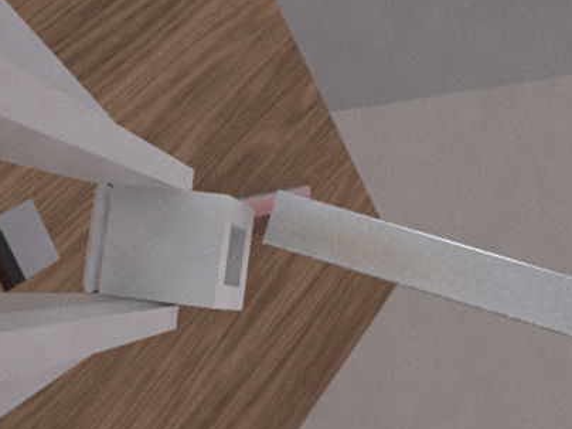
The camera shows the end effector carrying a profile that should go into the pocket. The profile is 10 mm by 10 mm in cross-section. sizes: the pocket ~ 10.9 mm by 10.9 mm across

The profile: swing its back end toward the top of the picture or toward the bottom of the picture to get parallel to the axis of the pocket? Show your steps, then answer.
Leading end at (272, 217)
50 mm back along its center line: (539, 298)
If it were straight, that would be at (557, 248)
The difference has a component of 51.6 px toward the bottom of the picture
At about 5.73 px/mm, that's 51.6 / 5.73 = 9.0 mm
Its back end leans asin(9.0 / 50) = 10° that way, so its leading end points toward the top of the picture
So: up
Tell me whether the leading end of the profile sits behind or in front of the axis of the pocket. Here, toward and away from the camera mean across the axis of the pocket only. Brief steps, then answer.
Leading end at (272, 217), pocket at (235, 256)
Gap along the axis ≈ 5.3 mm
Pushed straight in, it lands at (245, 214)
Its miss has a component of 4.9 px away from the viewer
Scale that way ≈ 1.42 px/mm
Offset = 4.9 / 1.42 = 3.5 mm
So: behind
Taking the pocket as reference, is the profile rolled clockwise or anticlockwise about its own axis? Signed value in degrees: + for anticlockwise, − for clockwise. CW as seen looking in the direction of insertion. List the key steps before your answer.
Across its leading end, its midline runs from (265, 244) to (280, 191)
Matched to the pocket, that would run from (264, 244) to (280, 191)
So it's rolled about 2° anticlockwise
So: +2
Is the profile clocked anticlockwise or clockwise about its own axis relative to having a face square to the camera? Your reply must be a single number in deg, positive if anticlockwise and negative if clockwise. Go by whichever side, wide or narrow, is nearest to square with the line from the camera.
-2
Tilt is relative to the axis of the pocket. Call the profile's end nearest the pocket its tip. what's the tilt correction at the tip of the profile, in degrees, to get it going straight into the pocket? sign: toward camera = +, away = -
-7°
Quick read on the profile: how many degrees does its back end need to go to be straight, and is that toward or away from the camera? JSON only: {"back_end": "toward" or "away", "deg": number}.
{"back_end": "toward", "deg": 7}
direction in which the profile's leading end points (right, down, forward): [-0.95, -0.29, 0.07]
